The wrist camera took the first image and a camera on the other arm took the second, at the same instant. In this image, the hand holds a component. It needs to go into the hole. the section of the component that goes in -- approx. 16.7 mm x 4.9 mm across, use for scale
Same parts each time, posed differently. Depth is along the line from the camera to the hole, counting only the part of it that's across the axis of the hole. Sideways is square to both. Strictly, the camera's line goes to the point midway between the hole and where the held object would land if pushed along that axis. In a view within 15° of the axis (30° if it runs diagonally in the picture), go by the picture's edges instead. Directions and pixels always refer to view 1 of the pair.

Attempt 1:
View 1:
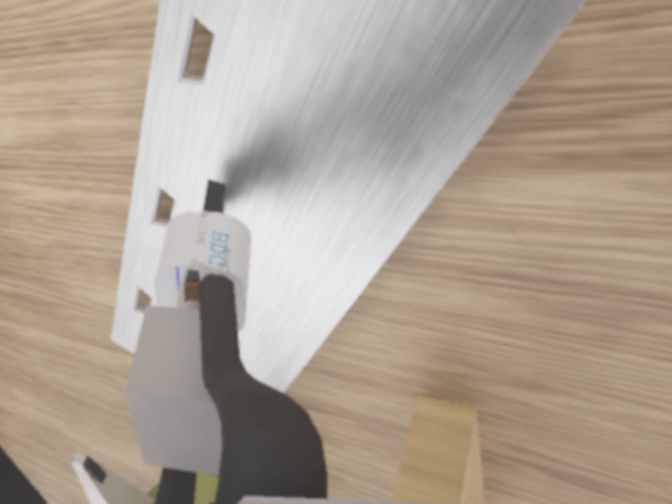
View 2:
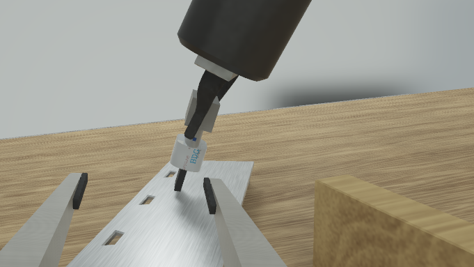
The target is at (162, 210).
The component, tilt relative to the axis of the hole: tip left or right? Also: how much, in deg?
18° left
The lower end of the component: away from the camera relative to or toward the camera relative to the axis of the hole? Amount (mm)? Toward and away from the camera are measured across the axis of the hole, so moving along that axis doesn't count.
23.3 mm toward
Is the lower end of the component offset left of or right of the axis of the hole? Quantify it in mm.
11.0 mm right
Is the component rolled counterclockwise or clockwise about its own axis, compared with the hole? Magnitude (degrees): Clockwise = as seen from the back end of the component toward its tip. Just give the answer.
13° counterclockwise
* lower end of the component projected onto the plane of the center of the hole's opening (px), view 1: (221, 193)

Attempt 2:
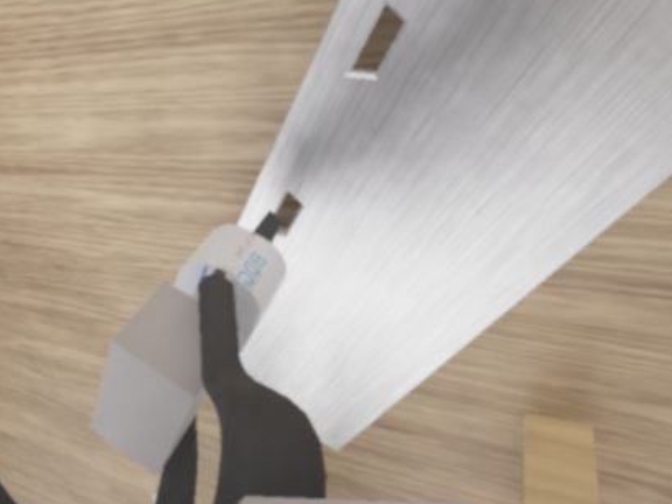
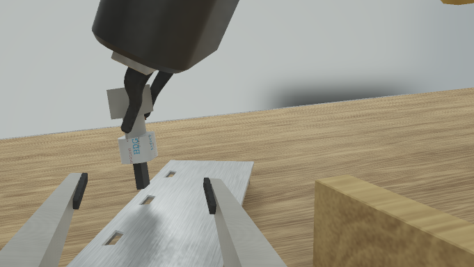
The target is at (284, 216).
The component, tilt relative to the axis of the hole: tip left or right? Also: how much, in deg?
5° right
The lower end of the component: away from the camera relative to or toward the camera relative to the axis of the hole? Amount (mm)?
0.2 mm toward
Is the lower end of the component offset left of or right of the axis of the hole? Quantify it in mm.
2.0 mm left
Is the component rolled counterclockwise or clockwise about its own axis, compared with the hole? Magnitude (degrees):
2° counterclockwise
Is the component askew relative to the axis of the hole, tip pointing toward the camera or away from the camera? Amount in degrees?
4° away
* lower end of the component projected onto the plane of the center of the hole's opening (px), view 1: (278, 213)

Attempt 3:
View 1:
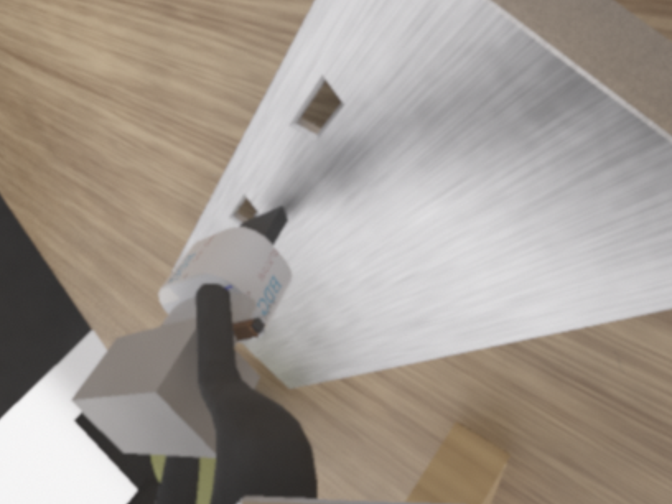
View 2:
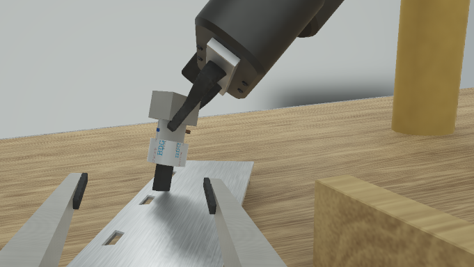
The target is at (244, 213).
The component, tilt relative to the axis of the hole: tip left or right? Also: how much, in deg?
8° left
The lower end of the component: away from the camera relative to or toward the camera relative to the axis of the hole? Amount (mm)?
12.7 mm toward
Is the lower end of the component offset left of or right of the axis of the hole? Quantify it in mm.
6.1 mm right
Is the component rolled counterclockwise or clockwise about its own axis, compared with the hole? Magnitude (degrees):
21° clockwise
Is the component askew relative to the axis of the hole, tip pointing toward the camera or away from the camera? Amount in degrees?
17° away
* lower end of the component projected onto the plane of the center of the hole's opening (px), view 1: (272, 213)

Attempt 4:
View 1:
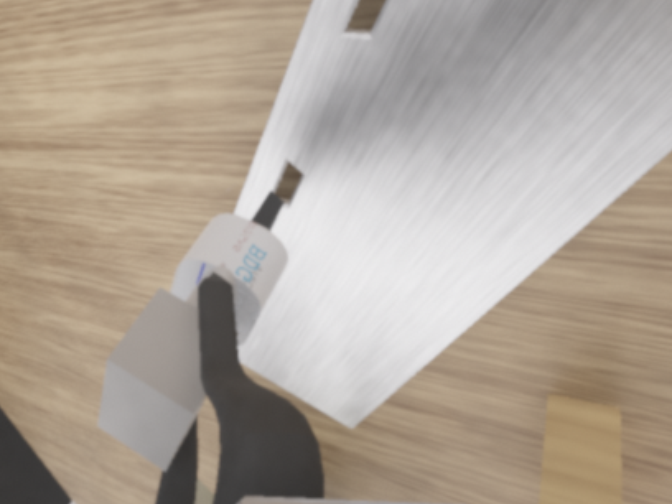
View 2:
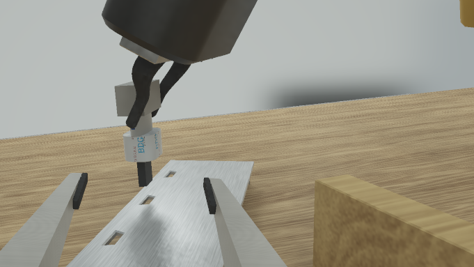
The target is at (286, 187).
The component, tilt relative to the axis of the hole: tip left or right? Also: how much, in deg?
0°
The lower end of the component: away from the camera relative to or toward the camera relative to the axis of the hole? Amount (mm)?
0.0 mm
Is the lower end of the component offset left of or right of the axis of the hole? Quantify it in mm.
0.0 mm
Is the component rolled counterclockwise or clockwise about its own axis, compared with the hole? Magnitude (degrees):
0°
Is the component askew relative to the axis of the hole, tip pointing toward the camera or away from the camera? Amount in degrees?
0°
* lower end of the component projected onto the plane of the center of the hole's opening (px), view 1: (286, 187)

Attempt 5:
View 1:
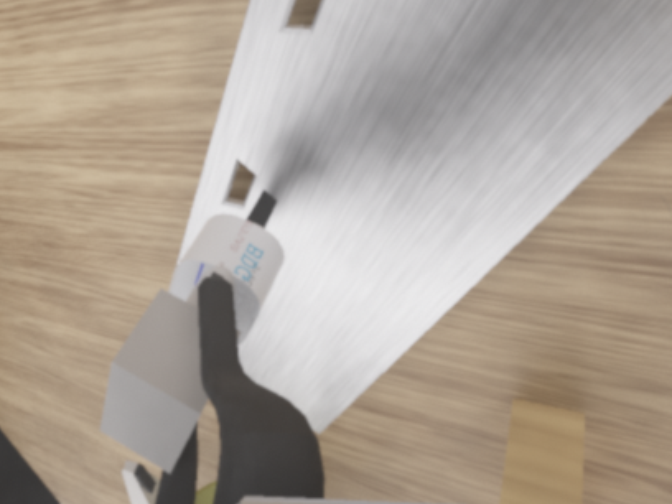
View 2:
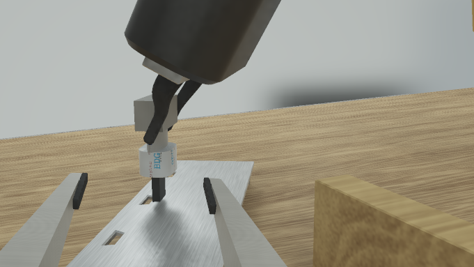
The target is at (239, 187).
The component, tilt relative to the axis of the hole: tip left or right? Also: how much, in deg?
2° left
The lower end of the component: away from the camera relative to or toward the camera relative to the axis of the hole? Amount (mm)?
0.2 mm away
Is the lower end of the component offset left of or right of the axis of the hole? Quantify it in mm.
9.6 mm right
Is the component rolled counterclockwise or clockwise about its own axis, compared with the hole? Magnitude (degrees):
0°
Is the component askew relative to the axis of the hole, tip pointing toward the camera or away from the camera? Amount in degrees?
1° away
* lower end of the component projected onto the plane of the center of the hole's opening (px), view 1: (266, 206)

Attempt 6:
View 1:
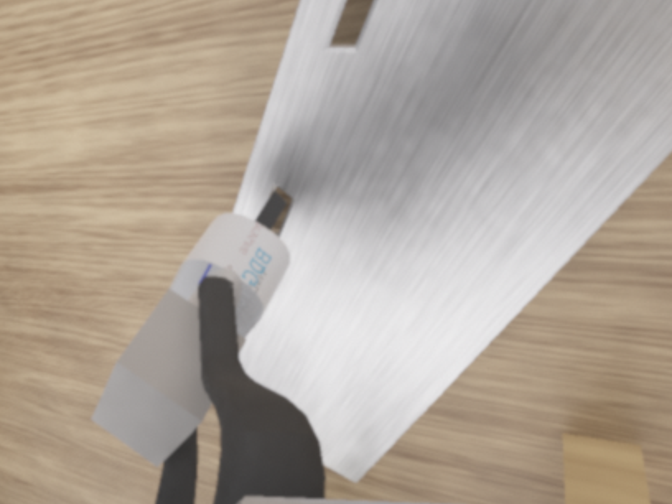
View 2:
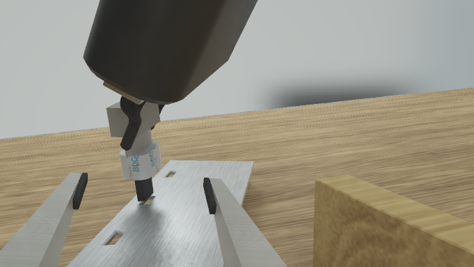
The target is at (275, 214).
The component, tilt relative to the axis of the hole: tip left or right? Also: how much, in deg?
0°
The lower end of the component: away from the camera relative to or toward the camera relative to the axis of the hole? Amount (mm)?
1.3 mm toward
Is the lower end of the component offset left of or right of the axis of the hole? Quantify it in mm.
1.6 mm left
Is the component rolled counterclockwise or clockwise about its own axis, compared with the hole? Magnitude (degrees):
9° clockwise
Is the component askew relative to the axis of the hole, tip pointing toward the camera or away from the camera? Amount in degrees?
6° toward
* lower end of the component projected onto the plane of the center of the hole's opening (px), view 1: (272, 208)
